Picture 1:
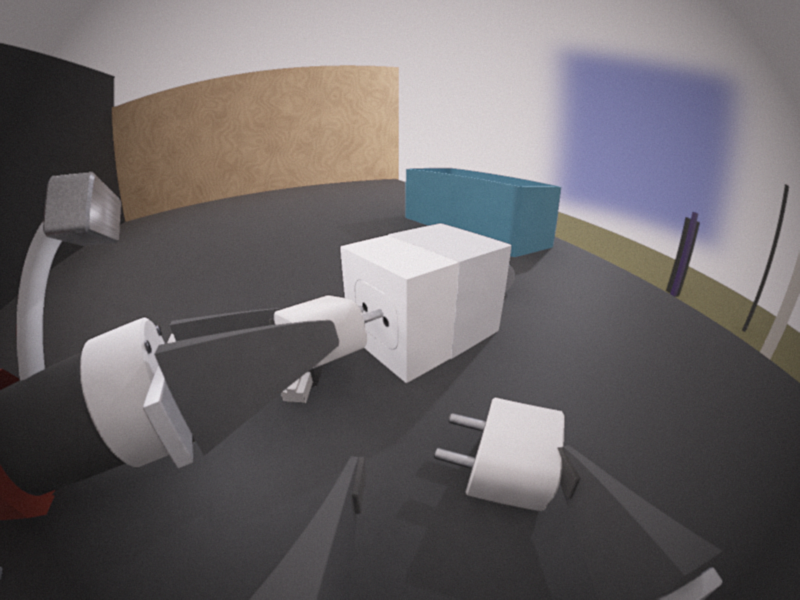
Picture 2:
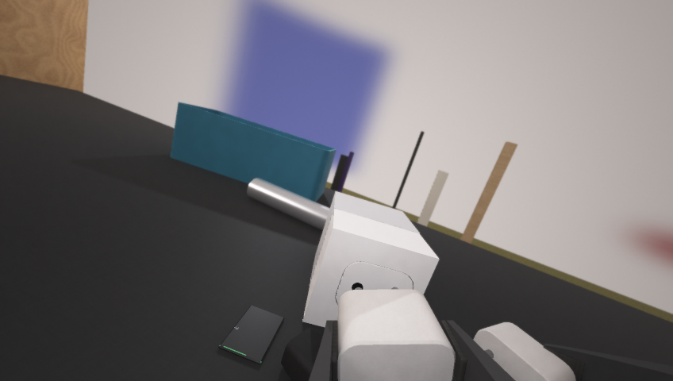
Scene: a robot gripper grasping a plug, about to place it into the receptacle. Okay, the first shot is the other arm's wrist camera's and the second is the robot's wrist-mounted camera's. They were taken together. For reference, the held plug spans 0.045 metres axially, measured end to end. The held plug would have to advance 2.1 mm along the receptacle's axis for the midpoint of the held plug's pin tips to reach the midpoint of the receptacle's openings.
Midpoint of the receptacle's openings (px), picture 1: (375, 314)
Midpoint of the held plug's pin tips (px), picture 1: (371, 310)
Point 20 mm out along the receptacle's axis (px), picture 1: (341, 327)
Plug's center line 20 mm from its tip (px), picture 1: (336, 322)
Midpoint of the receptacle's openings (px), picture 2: (374, 292)
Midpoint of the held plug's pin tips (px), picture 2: (376, 290)
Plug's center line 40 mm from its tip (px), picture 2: (393, 357)
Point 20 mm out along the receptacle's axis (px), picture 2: (380, 320)
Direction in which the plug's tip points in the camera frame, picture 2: [-0.01, -0.21, 0.98]
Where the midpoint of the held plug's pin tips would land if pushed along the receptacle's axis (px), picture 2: (375, 287)
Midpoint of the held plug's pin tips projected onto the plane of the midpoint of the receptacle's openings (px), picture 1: (374, 309)

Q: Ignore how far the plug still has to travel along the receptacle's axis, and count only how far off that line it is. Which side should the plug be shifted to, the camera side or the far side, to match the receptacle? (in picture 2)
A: The far side, 2.5 mm.

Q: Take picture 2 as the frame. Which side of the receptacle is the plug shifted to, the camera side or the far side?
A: The camera side, 2.5 mm.

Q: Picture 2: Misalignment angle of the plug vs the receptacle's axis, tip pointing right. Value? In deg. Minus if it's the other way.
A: -1

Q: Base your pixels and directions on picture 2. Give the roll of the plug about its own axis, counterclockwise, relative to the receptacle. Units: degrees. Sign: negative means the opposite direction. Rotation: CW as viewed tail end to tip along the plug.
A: 17

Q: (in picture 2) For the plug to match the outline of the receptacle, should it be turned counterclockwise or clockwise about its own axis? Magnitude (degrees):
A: Clockwise, 17°

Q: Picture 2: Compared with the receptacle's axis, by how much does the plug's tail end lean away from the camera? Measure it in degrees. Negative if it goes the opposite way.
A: -1

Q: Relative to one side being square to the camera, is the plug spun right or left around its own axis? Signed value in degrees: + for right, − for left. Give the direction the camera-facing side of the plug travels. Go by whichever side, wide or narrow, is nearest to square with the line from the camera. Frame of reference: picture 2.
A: 14

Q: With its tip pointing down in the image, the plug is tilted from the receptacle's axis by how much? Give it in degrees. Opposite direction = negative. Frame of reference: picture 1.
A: 1

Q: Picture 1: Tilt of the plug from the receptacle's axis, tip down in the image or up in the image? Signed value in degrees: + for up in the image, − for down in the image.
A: -1
